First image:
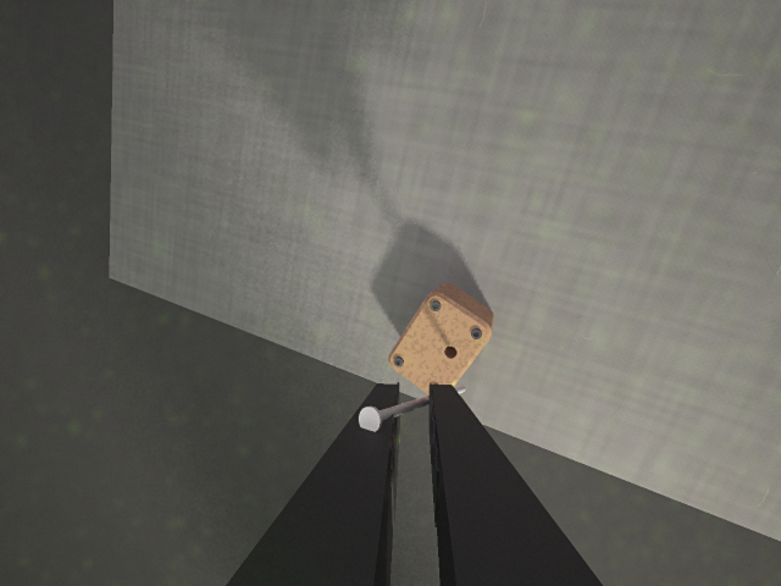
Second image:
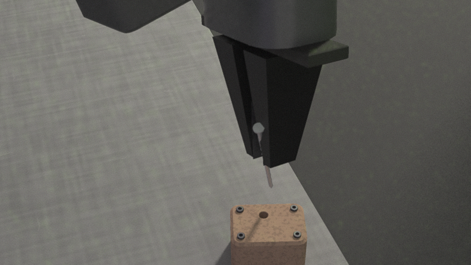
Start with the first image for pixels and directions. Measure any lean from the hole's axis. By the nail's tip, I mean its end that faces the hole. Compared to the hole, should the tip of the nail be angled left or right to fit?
Left.
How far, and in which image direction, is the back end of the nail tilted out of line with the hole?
16° to the left
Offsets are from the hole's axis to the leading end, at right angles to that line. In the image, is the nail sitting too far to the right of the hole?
Yes
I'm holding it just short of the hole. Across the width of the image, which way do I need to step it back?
To the left.
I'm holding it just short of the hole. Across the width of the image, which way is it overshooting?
To the right.
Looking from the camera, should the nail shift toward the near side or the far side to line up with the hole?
Near side
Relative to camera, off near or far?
Far
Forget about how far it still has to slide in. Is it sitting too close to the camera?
No
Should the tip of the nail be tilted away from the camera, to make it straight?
No
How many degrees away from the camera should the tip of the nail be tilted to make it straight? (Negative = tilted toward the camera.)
-13°
